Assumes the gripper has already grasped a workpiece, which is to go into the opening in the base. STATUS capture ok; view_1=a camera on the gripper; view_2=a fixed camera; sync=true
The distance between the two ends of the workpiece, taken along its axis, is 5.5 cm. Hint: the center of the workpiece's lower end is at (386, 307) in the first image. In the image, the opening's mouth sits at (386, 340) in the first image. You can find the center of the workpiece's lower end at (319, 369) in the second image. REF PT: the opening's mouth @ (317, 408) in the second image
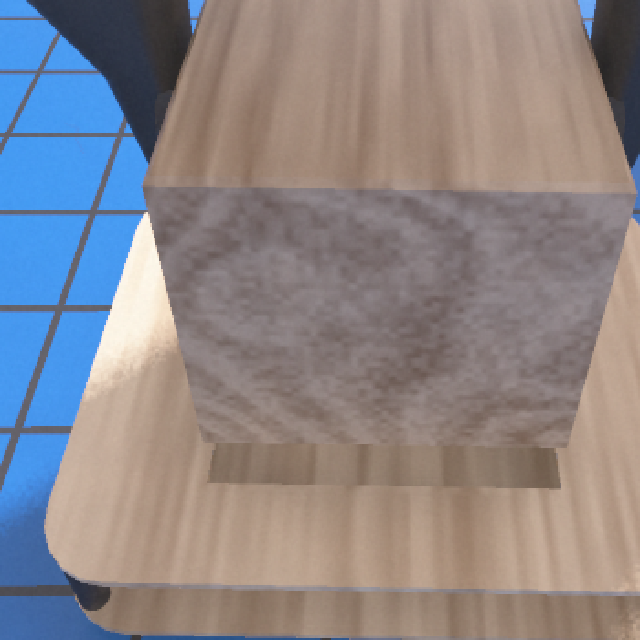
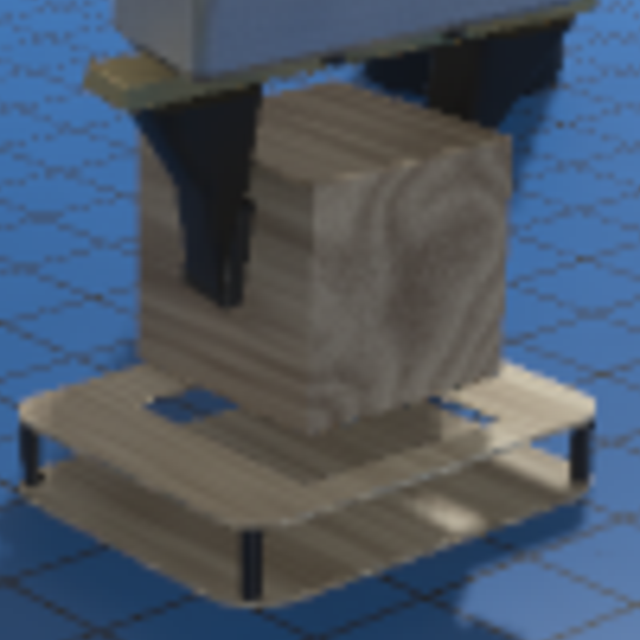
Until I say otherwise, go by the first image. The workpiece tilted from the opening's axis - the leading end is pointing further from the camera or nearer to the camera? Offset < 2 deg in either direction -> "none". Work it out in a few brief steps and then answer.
If it were straight, the workpiece would be seen about 40° from end-on
It's seen about 40° from end-on
Its back end leans 40 - 40 = 0°
Answer: none

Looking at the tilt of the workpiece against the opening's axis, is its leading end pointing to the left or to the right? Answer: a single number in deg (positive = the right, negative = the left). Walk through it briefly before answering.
Leading end at (386, 307)
50 mm back along its center line: (390, 80)
If it were straight, that would be at (390, 80)
The difference has a component of 0.5 px to the left
At about 6.99 px/mm, that's 0.5 / 6.99 = 0.1 mm
Its back end leans asin(0.1 / 50) = 0° that way
Answer: 0

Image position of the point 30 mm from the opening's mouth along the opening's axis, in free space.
(388, 227)

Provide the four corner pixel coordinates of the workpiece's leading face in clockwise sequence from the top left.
(253, 202), (521, 206), (559, 445), (209, 440)

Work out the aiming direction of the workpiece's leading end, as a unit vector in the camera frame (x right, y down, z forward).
[-0.01, 0.75, 0.66]

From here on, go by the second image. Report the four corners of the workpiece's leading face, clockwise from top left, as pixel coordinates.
(144, 361), (329, 309), (495, 377), (307, 436)

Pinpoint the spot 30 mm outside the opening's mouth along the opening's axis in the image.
(320, 281)

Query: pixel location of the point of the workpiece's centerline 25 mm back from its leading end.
(321, 262)

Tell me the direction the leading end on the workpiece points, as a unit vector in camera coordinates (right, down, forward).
[-0.02, 0.91, 0.41]

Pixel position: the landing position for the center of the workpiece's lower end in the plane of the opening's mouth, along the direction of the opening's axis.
(318, 408)

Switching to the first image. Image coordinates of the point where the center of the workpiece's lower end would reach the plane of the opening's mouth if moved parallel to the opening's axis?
(385, 340)
